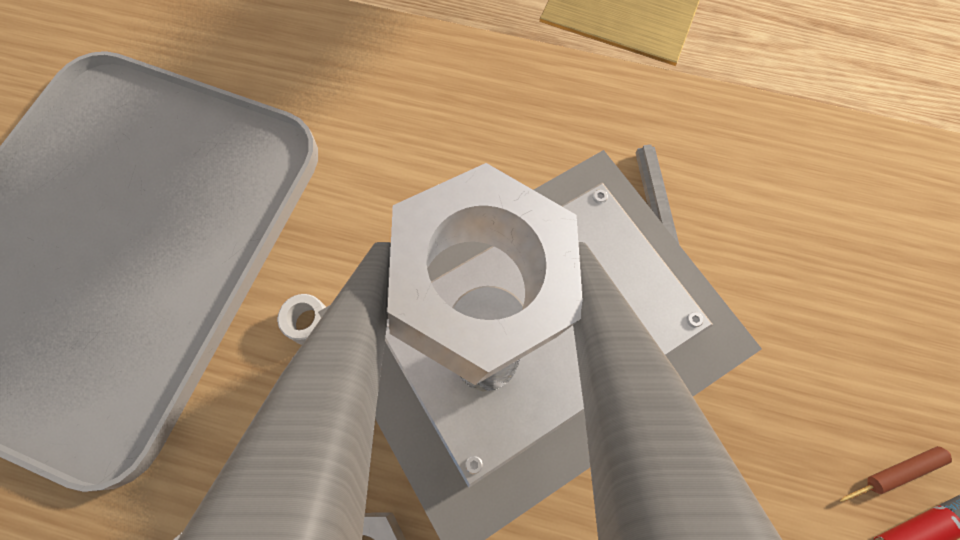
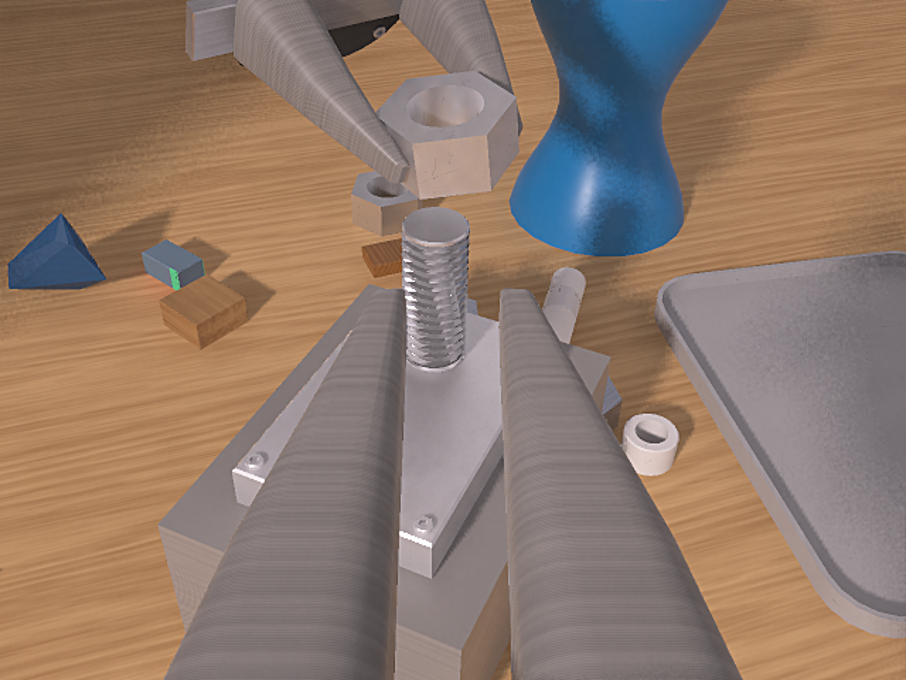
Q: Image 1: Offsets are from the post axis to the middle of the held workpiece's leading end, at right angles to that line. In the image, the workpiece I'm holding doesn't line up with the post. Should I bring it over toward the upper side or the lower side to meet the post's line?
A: lower

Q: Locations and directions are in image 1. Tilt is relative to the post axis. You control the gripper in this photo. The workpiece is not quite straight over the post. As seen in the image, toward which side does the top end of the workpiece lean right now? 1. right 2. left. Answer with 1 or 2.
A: 1

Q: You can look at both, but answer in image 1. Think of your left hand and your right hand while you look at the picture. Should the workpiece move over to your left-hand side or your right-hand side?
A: It should move over to the right-hand side.

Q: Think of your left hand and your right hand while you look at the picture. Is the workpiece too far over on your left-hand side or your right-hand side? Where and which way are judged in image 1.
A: It's too far over on the left-hand side.

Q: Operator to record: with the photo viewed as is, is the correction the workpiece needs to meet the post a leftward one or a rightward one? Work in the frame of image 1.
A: Rightward
